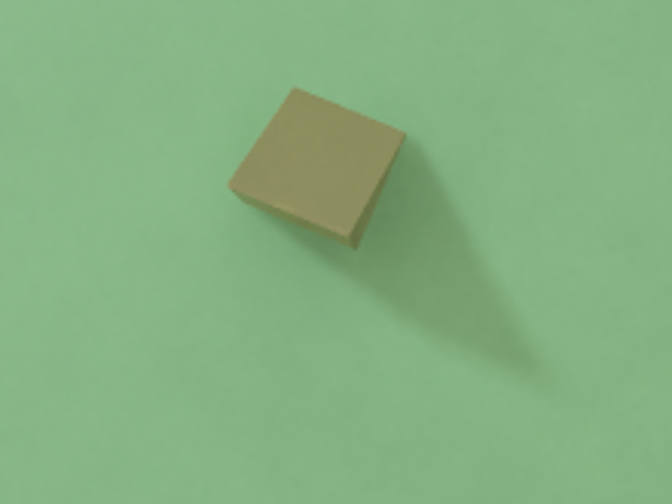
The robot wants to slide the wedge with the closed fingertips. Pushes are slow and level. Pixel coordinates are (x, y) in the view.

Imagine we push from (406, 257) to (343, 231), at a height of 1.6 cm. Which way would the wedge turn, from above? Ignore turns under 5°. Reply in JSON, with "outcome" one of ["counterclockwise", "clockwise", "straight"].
{"outcome": "clockwise"}
